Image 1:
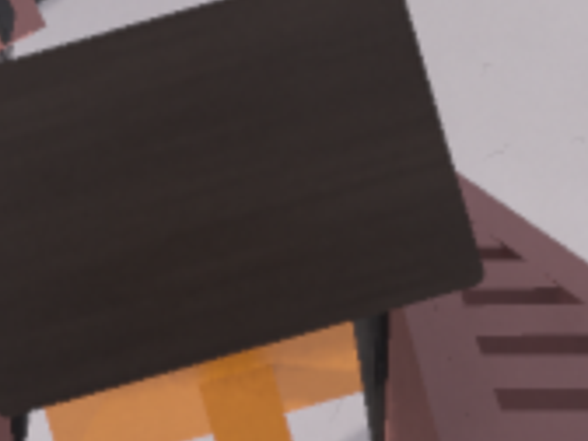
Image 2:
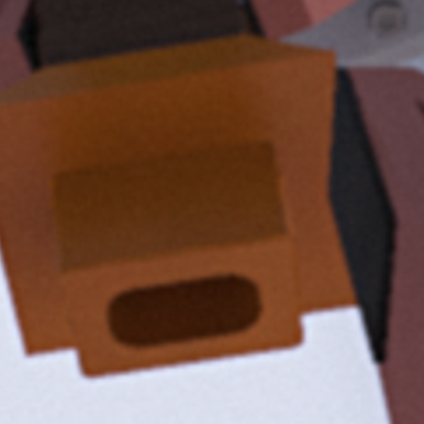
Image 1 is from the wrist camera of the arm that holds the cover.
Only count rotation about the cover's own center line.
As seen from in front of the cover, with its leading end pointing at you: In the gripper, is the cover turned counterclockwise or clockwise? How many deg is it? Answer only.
Clockwise, 15 degrees

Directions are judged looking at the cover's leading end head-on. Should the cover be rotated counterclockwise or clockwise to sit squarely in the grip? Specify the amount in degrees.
Counterclockwise, 15 degrees

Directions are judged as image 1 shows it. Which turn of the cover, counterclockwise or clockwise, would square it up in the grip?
Clockwise
